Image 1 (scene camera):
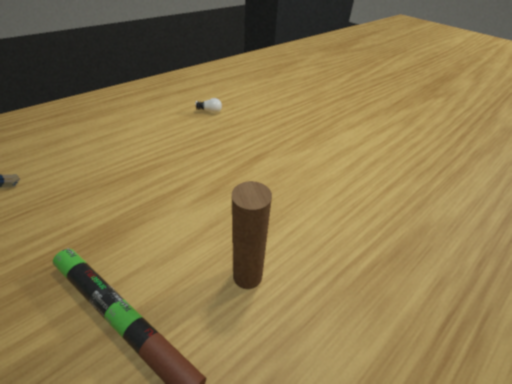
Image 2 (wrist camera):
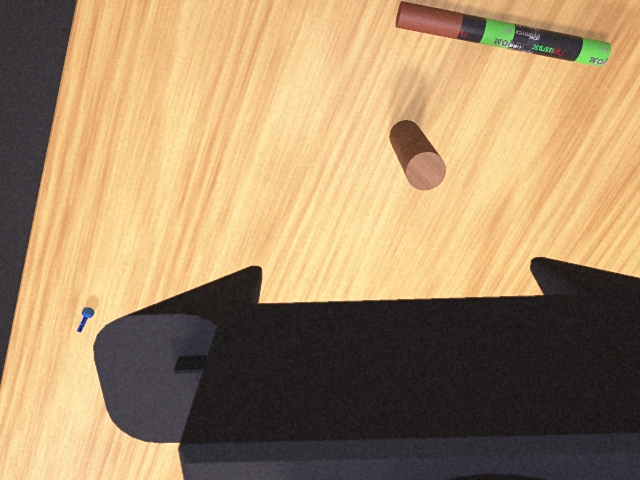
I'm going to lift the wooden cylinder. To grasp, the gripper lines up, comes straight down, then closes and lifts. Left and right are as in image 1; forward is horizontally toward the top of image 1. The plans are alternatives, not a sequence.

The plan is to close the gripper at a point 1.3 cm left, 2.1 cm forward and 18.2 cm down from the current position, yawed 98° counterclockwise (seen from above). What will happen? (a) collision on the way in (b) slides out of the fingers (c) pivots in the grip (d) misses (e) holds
b

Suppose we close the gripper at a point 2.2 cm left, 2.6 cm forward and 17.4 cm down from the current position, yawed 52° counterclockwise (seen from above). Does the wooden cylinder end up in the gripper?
Yes.

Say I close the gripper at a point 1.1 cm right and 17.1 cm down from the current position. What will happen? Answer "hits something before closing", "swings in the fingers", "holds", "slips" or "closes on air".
hits something before closing

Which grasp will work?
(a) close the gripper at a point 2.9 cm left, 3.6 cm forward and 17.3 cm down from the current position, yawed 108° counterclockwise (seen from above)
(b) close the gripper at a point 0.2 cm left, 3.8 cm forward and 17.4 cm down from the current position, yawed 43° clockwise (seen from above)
(a)

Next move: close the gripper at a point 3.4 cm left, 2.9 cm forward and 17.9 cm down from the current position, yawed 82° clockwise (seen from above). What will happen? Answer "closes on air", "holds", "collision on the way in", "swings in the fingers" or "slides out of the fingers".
holds

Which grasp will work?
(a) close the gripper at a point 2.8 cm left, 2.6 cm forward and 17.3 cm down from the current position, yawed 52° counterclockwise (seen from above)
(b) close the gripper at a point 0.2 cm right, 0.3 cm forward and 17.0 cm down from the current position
(a)

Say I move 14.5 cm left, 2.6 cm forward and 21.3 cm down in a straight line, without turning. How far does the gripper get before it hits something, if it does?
All the way

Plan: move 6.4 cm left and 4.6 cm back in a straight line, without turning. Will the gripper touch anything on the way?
No
